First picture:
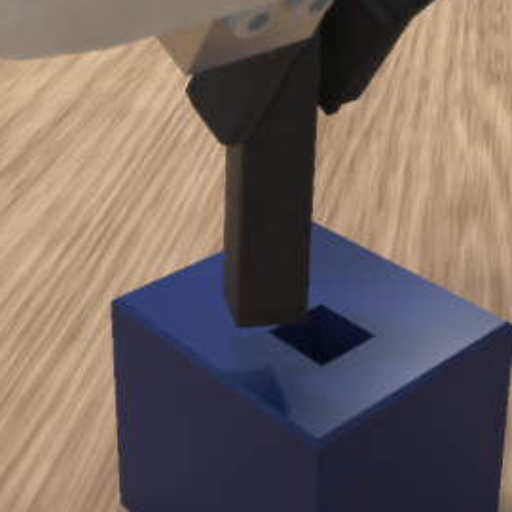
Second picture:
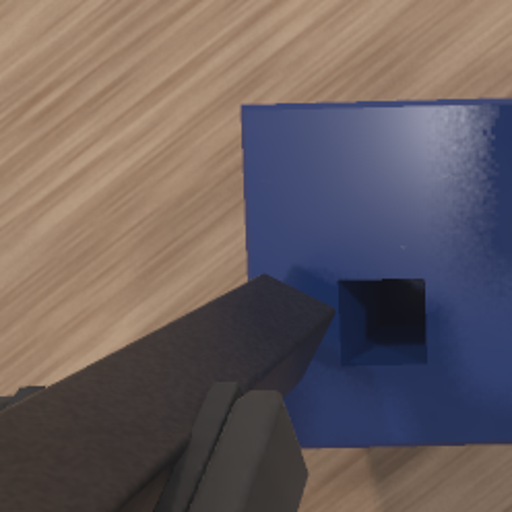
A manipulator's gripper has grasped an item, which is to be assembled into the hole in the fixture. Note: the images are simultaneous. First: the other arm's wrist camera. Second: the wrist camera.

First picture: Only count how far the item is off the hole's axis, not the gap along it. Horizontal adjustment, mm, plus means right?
8 mm
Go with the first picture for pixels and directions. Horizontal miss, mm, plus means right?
-8 mm
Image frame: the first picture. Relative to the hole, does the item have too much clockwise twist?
Yes.
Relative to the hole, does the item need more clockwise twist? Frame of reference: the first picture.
No.
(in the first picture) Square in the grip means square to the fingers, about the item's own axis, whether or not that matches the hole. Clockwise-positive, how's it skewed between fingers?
+29°
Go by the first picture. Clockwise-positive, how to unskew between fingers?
-29°
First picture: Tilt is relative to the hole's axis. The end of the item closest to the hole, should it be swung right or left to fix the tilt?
It should be swung right.
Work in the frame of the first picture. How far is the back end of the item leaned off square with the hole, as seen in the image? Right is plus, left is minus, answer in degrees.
2°
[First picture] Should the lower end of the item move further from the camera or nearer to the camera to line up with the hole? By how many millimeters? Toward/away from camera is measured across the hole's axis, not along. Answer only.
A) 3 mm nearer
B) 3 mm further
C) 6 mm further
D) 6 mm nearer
C
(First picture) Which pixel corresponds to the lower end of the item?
(263, 306)
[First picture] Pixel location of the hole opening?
(321, 333)
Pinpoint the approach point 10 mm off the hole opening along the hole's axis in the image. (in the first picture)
(323, 274)
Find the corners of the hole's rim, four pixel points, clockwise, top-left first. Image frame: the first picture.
(267, 331), (321, 303), (376, 336), (322, 366)
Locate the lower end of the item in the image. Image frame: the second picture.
(280, 328)
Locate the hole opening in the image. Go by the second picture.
(382, 322)
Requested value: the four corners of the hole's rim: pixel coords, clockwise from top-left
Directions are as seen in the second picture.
(337, 280), (424, 278), (427, 364), (341, 366)
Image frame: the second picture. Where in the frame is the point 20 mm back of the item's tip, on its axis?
(207, 384)
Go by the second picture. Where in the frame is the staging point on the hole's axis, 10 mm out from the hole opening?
(361, 344)
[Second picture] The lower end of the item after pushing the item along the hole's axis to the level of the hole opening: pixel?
(304, 311)
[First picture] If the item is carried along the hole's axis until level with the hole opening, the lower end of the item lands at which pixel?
(263, 355)
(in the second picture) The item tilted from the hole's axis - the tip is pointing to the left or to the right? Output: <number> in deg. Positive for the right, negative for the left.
-3
